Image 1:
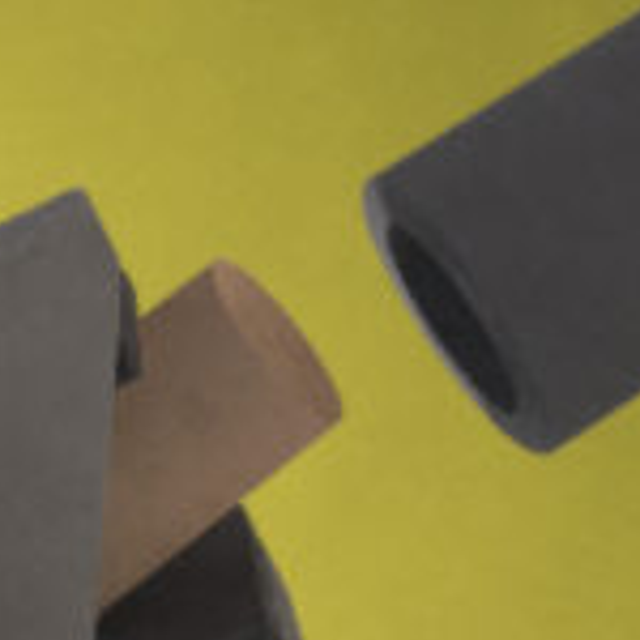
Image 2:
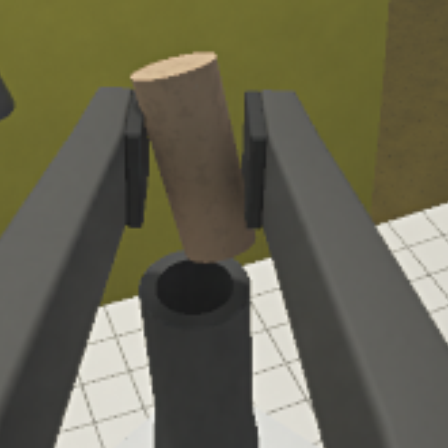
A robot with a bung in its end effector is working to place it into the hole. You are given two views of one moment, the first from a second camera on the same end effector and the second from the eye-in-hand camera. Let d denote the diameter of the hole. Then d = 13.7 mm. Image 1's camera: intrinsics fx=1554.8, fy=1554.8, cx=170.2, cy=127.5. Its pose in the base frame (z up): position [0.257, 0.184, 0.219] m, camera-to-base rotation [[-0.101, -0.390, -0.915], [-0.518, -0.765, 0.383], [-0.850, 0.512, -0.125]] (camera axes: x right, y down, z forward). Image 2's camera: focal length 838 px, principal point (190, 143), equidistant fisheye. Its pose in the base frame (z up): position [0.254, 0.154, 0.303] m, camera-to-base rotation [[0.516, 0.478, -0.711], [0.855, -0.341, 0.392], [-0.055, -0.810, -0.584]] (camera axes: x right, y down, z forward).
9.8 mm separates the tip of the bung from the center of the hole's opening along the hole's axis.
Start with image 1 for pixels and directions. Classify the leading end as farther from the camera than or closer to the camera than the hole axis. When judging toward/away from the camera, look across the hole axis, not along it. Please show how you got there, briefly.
Image 1: leading end at (278, 339), hole at (449, 319)
Image 2: leading end at (220, 245), hole at (194, 285)
Let g be the gap along the axis, d the offset away from image 1's camera, and s the offset downward in image 1
s ≈ -4.4 mm
In image 1 it looks 9.2 mm out along the axis: 0.98 g + 0.21 d = 9.2
In image 2 it looks 6.4 mm out along the axis: 0.7 g + 0.69 d - 0.19 s = 6.4
Solving: g = 9.8 mm, d = -1.9 mm
Answer: closer

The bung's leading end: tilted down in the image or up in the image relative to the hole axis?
up

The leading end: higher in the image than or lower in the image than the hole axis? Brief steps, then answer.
Leading end at (278, 339), hole at (449, 319)
Gap along the axis ≈ 9.8 mm
Pushed straight in, it lands at (413, 253)
Its miss has a component of 74.0 px up in the image
Scale that way ≈ 16.65 px/mm
Offset = 74.0 / 16.65 = 4.4 mm
Answer: higher

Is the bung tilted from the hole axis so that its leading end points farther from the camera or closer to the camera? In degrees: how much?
21° closer
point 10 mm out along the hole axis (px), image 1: (312, 406)
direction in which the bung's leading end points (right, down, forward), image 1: [0.75, -0.63, -0.21]
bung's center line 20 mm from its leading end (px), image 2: (190, 133)
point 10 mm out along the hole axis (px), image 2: (191, 244)
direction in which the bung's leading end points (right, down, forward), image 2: [0.25, 0.93, 0.29]
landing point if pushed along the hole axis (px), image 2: (222, 286)

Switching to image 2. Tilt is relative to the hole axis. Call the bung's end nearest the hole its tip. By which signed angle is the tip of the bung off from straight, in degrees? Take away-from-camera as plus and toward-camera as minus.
-19°

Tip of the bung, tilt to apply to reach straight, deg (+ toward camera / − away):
-19°
